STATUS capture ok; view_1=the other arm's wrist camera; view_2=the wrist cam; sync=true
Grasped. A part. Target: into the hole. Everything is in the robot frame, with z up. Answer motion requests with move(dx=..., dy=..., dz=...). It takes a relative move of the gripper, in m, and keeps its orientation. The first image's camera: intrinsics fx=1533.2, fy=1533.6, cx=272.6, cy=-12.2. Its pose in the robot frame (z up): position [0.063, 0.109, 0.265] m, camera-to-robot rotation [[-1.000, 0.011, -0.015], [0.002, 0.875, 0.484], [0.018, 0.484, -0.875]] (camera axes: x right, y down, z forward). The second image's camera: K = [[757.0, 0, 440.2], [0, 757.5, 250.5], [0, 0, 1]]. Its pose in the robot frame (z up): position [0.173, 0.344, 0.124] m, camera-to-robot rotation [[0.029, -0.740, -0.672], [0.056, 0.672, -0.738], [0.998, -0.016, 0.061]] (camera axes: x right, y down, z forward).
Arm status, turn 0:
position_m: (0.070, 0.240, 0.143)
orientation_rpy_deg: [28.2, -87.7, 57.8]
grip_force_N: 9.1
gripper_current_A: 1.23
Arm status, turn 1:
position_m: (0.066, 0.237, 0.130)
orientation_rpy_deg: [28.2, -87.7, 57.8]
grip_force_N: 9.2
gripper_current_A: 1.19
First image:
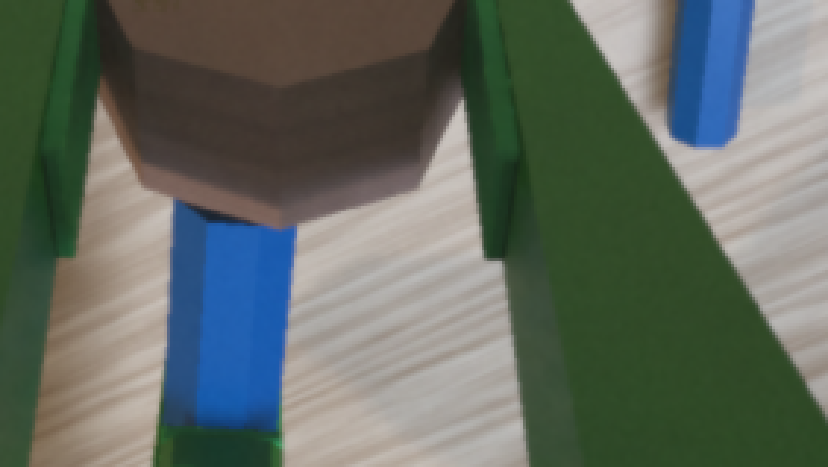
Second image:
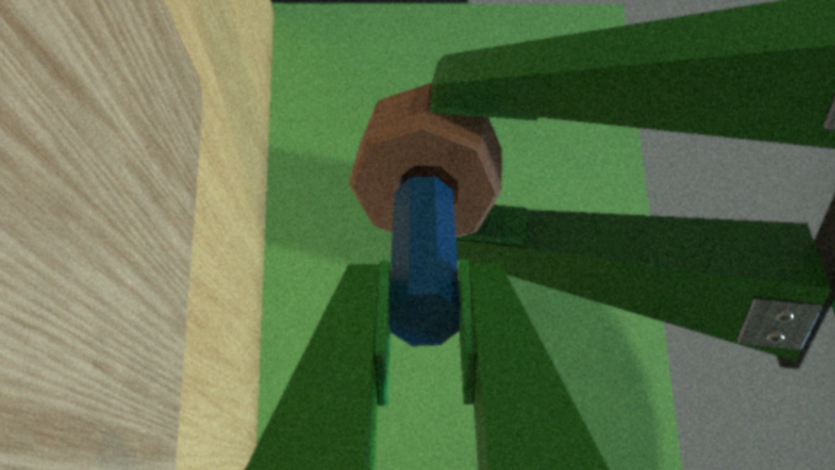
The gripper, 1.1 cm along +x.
move(dx=0.011, dy=0.000, dz=0.000)

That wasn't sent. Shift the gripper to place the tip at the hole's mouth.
move(dx=-0.004, dy=-0.010, dz=0.001)
